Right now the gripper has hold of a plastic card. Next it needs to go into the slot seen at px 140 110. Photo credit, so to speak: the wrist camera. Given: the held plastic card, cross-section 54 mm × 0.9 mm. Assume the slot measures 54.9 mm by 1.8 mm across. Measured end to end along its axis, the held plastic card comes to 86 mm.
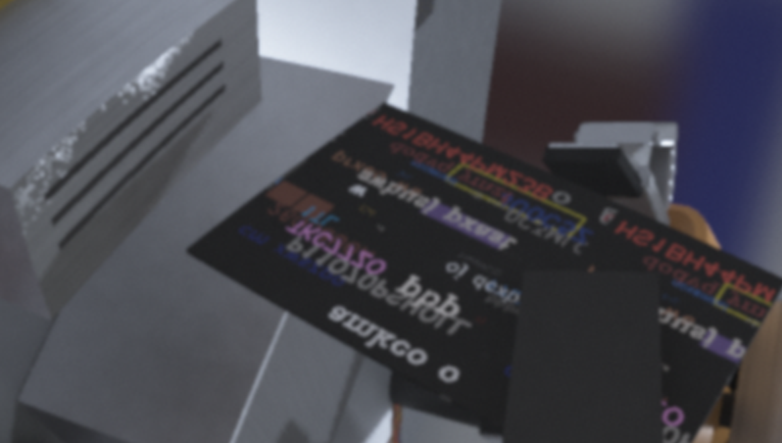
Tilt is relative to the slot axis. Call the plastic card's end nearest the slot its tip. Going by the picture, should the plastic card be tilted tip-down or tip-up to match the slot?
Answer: tip-down

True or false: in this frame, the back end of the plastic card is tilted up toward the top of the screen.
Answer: False
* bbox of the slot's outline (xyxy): [46, 38, 220, 200]

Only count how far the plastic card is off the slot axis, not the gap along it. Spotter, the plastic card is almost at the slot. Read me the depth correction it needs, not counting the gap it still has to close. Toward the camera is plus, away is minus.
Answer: +8.6 mm

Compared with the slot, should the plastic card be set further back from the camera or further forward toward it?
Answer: Further forward
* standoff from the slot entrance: 30.4 mm
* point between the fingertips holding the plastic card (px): (591, 294)
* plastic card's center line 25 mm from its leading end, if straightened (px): (416, 207)
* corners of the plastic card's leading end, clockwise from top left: (190, 244), (379, 104), (379, 108), (191, 248)

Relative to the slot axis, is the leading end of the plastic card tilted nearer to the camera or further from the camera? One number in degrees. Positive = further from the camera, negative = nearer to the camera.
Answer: 9.9
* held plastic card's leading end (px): (292, 169)
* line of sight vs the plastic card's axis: 55.2 degrees

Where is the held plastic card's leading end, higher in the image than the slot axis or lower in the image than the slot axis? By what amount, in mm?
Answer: 2.2 mm lower

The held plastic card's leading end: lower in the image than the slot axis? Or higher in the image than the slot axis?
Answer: lower
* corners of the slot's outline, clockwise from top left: (46, 191), (220, 38), (220, 46), (48, 200)
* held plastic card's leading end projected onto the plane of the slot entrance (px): (160, 129)
